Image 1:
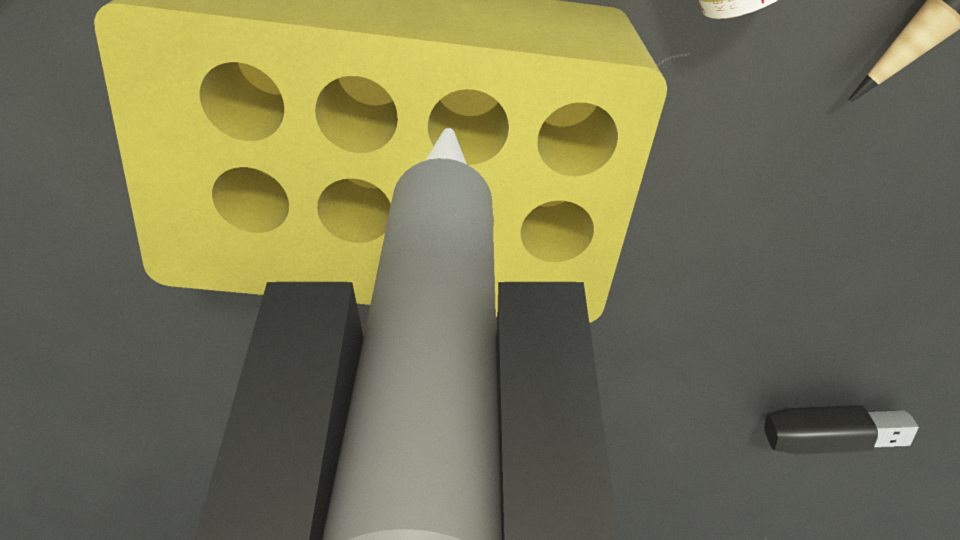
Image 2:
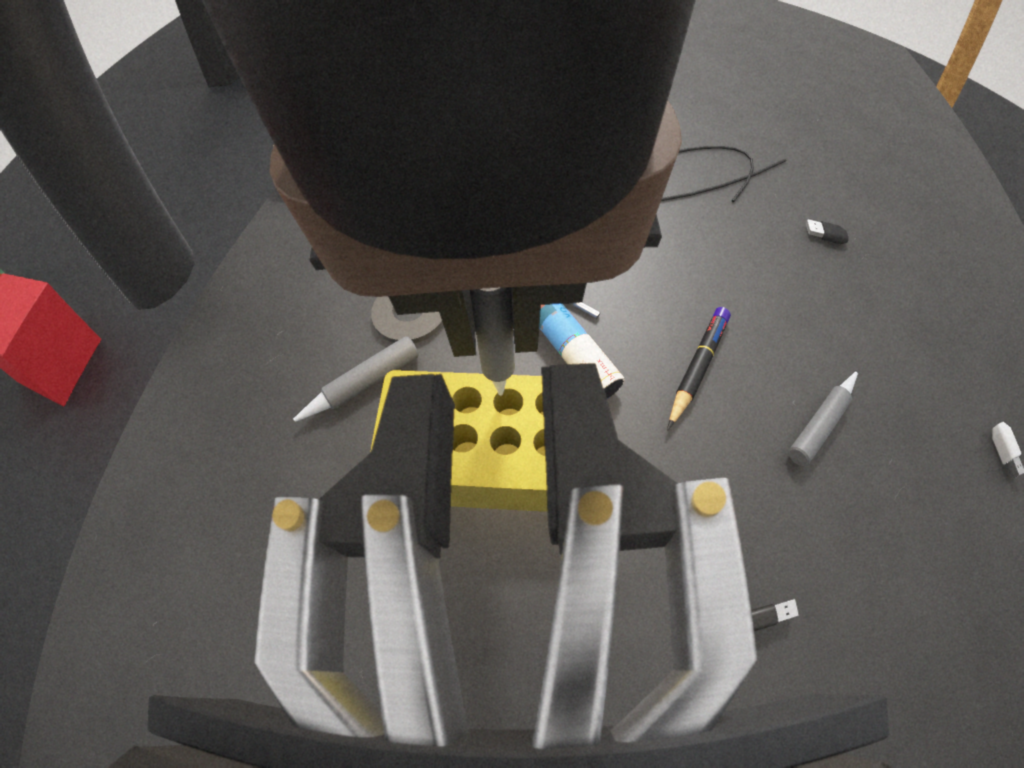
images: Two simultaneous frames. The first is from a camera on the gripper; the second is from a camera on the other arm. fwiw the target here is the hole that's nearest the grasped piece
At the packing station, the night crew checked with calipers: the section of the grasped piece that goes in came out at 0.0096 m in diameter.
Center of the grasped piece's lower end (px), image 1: [448, 133]
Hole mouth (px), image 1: [468, 128]
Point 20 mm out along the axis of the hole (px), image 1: [466, 186]
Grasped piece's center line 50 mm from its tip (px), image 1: [430, 345]
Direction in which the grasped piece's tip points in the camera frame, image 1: [0.00, -0.59, 0.81]
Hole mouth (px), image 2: [508, 401]
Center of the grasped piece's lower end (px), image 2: [500, 393]
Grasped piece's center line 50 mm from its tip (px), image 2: [494, 325]
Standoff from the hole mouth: 5.4 mm
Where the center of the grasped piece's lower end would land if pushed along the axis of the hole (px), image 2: [501, 399]
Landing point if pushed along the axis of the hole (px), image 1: [449, 120]
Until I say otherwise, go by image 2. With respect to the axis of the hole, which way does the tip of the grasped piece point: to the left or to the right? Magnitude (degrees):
0°
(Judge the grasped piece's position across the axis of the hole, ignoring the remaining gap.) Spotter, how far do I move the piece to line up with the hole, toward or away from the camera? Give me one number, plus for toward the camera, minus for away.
+1.6 mm
